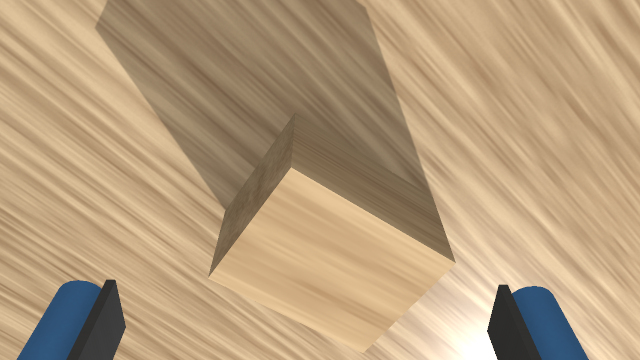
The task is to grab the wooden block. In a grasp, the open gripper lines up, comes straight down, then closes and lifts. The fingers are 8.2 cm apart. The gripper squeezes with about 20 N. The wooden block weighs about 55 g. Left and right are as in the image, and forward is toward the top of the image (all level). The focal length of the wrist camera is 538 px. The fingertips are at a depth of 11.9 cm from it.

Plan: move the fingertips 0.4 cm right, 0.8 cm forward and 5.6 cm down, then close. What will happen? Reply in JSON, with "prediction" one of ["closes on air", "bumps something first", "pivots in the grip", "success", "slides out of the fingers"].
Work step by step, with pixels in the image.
Open fingertips: [187, 151] and [457, 155]
Their height above the table: 1.3 cm
Way in: clear.
The fingers overlap it by 2.3 cm from their tips.
They meet a corner or a slope.
That's too steep for friction to hold.
Answer: {"prediction": "slides out of the fingers"}
